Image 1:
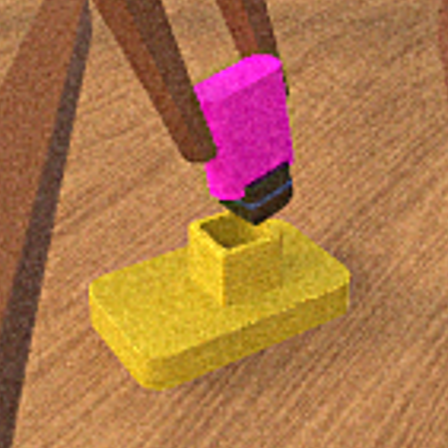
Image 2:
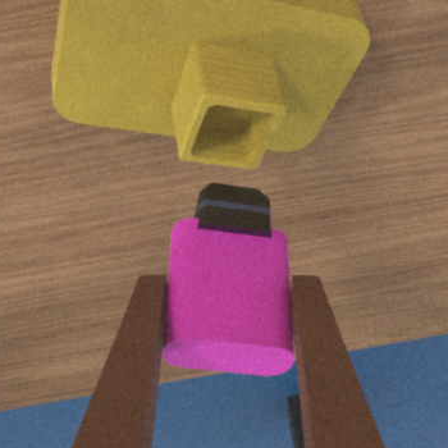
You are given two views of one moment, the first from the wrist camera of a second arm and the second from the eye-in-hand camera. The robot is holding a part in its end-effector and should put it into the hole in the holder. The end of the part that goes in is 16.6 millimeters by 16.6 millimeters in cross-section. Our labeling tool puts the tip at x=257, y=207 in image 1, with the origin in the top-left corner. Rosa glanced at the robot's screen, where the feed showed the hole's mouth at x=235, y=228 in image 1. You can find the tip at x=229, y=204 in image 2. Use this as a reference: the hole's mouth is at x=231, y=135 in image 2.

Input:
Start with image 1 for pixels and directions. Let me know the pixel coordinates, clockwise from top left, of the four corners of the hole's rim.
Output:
x=196, y=224, x=243, y=208, x=274, y=233, x=226, y=250
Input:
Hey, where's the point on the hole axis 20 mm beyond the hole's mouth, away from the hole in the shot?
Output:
x=235, y=169
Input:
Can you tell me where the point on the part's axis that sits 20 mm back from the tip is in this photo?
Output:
x=248, y=148
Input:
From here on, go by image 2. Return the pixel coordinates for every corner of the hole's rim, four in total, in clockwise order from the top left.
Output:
x=209, y=103, x=277, y=114, x=251, y=164, x=188, y=156
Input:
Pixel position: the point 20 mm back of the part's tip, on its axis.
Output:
x=229, y=270
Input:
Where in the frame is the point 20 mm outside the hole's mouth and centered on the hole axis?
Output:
x=245, y=200
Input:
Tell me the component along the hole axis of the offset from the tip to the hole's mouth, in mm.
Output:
12.4
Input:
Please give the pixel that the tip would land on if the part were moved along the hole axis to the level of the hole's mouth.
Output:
x=222, y=166
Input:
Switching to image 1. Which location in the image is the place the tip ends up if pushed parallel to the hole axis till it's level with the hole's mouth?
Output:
x=257, y=244
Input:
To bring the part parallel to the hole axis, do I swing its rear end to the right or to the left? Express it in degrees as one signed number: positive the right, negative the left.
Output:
+8.4
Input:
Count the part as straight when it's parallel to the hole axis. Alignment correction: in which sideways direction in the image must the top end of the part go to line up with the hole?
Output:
Right
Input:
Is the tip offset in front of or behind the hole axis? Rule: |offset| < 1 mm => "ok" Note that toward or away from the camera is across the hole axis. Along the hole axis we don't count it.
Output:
in front
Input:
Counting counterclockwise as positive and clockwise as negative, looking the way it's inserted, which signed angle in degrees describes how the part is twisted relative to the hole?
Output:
8.0°
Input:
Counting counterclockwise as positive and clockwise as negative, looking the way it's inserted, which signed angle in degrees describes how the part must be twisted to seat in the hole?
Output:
-8.0°
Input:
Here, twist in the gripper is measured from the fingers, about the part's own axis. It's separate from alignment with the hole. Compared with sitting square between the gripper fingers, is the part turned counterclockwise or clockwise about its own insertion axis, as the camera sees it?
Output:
Clockwise
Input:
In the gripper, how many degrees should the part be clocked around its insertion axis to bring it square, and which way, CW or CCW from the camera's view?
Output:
10.7° CCW
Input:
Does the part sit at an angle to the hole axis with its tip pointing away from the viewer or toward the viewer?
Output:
away
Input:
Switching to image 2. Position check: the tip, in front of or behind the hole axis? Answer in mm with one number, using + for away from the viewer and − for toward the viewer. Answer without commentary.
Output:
+9.8
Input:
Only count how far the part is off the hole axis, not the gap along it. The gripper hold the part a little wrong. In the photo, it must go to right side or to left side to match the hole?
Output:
Right side
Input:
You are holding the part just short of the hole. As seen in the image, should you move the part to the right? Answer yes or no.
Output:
Yes
